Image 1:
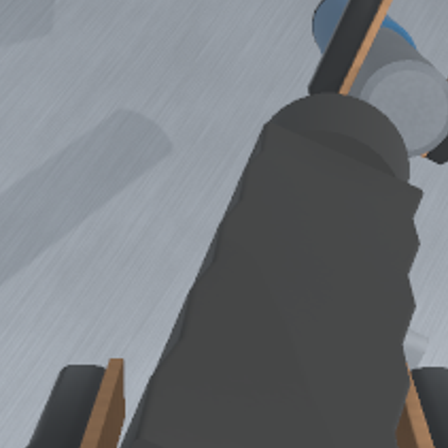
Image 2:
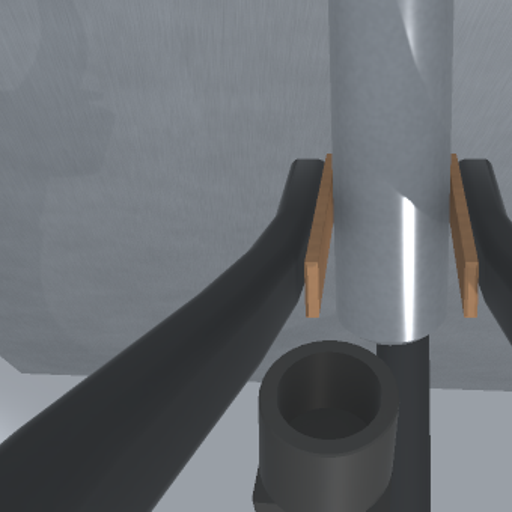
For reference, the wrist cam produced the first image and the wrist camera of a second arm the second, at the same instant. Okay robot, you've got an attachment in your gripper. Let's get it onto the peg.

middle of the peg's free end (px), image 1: (407, 110)
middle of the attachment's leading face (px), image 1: (330, 168)
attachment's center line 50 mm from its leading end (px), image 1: (282, 350)
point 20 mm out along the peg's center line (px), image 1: (425, 135)
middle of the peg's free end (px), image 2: (391, 316)
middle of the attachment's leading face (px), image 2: (329, 393)
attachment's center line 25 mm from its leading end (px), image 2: (324, 498)
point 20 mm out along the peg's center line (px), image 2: (392, 440)
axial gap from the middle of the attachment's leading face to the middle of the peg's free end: 19.7 mm
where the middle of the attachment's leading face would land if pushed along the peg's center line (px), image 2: (326, 277)
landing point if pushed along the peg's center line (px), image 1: (323, 140)

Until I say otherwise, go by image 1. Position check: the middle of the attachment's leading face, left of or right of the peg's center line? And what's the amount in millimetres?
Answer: left, 12.3 mm

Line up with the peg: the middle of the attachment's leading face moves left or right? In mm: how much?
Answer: right, 12.3 mm

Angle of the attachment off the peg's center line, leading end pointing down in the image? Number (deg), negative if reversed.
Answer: -8

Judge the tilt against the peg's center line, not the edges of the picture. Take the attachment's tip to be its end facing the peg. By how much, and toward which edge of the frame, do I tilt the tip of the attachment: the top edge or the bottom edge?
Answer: 8° toward the bottom edge

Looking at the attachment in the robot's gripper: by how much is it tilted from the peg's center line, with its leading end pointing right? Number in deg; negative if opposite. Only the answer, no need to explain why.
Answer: 8

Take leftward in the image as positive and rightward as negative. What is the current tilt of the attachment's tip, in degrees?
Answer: -8°

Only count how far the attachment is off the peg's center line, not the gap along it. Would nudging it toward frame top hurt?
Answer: No

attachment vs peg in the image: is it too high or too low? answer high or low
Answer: low

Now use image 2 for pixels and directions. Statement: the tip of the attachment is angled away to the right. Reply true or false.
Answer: true

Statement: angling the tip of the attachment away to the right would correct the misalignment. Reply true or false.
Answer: false

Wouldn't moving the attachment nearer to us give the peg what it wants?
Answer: Yes

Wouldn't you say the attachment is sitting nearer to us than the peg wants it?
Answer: No

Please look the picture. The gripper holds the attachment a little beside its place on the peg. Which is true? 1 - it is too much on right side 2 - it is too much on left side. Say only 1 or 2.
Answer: 2

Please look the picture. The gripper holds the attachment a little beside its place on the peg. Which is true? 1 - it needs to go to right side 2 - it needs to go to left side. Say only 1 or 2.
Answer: 1
